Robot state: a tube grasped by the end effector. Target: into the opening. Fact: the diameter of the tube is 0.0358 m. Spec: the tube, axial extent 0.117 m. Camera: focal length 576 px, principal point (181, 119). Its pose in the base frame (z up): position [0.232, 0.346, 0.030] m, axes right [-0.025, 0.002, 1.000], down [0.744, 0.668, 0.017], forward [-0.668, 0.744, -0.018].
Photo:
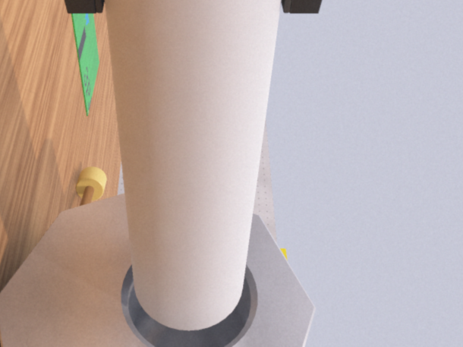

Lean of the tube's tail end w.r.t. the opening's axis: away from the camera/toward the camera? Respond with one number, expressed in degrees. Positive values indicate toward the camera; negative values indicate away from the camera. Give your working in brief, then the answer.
If it were straight, the tube would be seen about 32° from end-on
It's seen about 32° from end-on
Its tail end leans 32 - 32 = 0°
So: 0
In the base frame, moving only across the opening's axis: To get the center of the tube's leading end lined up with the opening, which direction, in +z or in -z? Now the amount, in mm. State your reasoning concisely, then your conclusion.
Move right ≈ 0.4 mm, along [0.00, 0.00, 1.00]
Move away from the camera ≈ -4.3 mm, along [-1.00, 0.09, 0.00]
z: 0.4 × 1.0 + -4.3 × 0.0 = 0.4 mm
So: +z, 0.4 mm
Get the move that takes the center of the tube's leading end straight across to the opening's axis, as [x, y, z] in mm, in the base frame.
[4.2, -0.4, 0.4]
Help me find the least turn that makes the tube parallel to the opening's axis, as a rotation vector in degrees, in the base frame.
[0, 0, 0]
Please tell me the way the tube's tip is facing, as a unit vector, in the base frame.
[0.09, 1.00, 0.00]
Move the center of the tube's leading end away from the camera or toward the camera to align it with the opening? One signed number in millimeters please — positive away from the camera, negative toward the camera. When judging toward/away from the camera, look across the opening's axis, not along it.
-4.3
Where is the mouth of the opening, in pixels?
(189, 292)
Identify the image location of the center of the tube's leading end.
(188, 278)
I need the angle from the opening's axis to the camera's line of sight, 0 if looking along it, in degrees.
31°
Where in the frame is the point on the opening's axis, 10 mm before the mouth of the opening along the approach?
(189, 275)
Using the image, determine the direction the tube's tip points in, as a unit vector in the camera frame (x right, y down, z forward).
[0.00, 0.74, 0.68]
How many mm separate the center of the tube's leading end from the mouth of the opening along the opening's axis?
1.2 mm
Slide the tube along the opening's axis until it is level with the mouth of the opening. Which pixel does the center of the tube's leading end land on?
(188, 281)
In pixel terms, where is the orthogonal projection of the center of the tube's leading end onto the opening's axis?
(189, 290)
